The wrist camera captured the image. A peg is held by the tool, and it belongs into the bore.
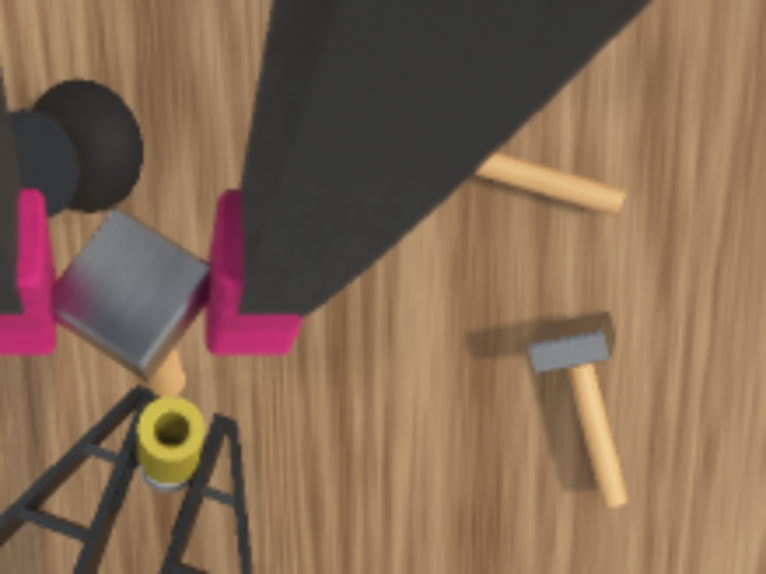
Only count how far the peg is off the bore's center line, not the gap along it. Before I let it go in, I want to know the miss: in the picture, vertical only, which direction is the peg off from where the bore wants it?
Up
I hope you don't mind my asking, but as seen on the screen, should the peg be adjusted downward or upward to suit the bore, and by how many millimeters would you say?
Downward, 1.3 mm
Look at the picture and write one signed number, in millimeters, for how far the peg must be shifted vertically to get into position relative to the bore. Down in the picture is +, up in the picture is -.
+1.3 mm
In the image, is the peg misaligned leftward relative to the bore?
Yes
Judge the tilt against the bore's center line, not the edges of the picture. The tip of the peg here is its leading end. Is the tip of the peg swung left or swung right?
It's swung right.
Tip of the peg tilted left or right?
Right
